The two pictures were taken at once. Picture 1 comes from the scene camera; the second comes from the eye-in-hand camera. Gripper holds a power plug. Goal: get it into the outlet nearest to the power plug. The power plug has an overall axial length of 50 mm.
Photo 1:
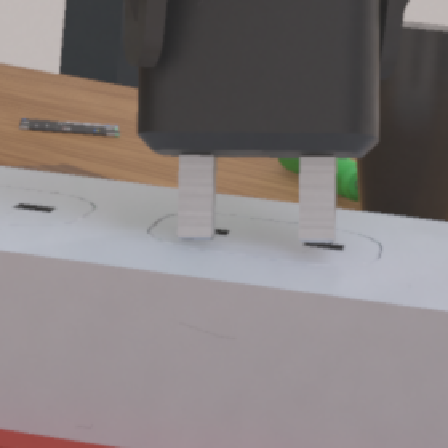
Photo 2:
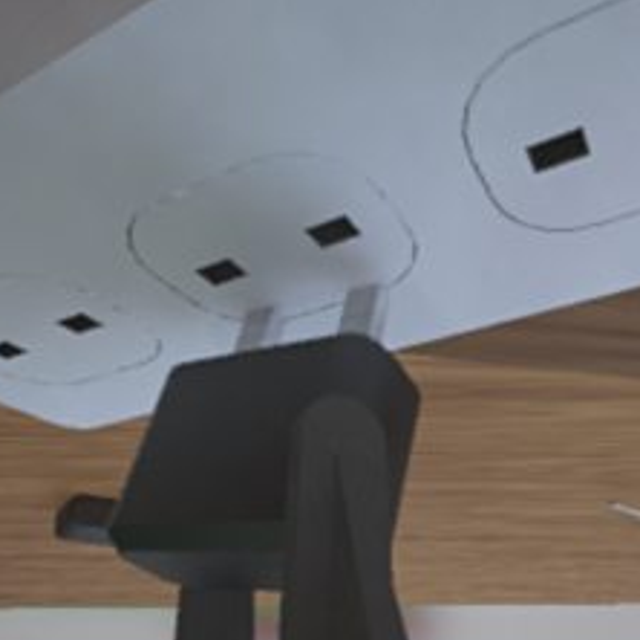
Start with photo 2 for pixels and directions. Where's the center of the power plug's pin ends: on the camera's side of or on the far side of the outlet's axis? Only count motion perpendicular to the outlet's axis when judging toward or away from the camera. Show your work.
Photo 2: tip at (316, 303), outlet at (274, 253)
Photo 1: tip at (256, 241), outlet at (266, 237)
Let g be the gap along the axis, d the offset away from photo 2's camera, and s the offset to the right in photo 2
s ≈ 7.3 mm
In photo 2 it looks 7.4 mm out along the axis: 0.81 g + 0.58 d - 0.02 s = 7.4
In photo 1 it looks -0.7 mm out along the axis: 0.98 g - 0.15 d - 0.14 s = -0.7
Solving: g = 1.9 mm, d = 10.3 mm
Answer: Far side

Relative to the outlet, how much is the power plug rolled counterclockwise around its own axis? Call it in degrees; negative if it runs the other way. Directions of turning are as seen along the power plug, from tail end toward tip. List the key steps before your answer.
Across its tip, its midline runs from (254, 316) to (387, 288)
Matched to the outlet, that would run from (254, 316) to (387, 288)
So it's rolled about 0°
Answer: 0

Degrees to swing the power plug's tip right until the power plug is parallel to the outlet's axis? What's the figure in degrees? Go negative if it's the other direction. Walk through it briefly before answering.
Tip at (316, 303)
50 mm back along its center line: (236, 570)
If it were straight, that would be at (309, 587)
The difference has a component of 73.1 px left
At about 6.76 px/mm, that's 73.1 / 6.76 = 10.8 mm
Its tail end leans asin(10.8 / 50) = 12° that way, so its tip points right
Answer: -12

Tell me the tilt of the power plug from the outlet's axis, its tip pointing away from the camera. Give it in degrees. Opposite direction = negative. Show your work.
If it were straight, the power plug would be seen about 58° from end-on
It's seen about 52° from end-on
Its tail end leans 58 - 52 = 6° towards the camera, so its tip points away from the camera
Answer: 6

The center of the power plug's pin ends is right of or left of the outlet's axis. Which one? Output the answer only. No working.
Right

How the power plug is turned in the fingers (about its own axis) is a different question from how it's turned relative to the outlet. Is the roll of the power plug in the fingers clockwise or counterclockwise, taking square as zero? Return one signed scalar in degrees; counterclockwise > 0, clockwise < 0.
-31

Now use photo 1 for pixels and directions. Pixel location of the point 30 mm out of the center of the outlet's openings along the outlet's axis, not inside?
(281, 80)

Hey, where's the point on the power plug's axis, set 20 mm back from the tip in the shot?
(258, 130)

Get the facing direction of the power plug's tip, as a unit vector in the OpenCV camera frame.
[-0.02, 0.99, -0.15]

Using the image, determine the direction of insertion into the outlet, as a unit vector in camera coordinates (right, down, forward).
[-0.09, 0.99, 0.08]

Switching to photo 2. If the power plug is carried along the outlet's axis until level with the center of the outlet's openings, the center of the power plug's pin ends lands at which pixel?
(317, 293)

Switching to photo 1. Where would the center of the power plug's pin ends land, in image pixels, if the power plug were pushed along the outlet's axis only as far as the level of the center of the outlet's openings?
(255, 251)

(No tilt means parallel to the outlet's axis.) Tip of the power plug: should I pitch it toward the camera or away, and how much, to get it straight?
Away, 13°

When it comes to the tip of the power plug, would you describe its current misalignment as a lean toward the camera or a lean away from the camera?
Toward

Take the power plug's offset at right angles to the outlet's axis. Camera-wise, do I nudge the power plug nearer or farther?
farther

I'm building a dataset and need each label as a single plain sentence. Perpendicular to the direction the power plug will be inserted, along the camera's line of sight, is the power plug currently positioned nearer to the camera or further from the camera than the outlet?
It is positioned nearer to the camera.
